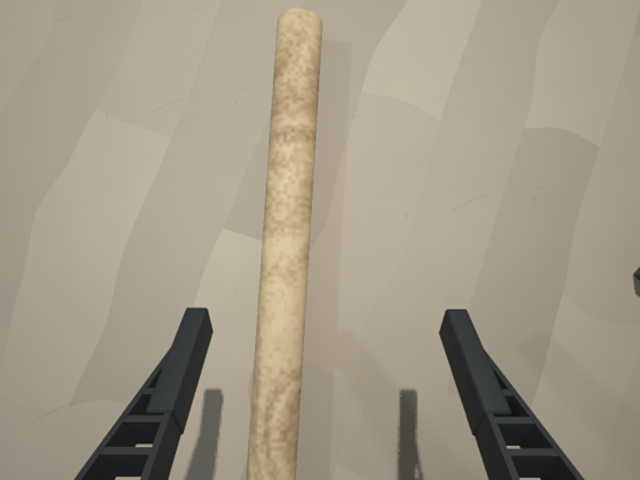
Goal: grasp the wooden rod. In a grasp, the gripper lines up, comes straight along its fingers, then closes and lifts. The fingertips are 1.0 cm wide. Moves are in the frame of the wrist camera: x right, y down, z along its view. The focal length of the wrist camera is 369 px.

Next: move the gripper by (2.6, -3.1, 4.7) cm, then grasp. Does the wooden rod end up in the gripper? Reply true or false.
false

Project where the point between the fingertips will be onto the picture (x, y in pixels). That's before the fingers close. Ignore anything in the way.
(379, 234)

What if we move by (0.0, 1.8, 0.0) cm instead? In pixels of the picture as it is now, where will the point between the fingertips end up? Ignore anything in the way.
(326, 372)

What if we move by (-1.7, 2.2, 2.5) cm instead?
(284, 360)

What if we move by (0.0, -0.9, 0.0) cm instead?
(326, 295)

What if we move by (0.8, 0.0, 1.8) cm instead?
(345, 310)

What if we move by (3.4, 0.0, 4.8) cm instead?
(395, 298)

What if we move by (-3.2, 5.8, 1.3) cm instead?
(242, 465)

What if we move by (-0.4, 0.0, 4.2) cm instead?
(315, 300)
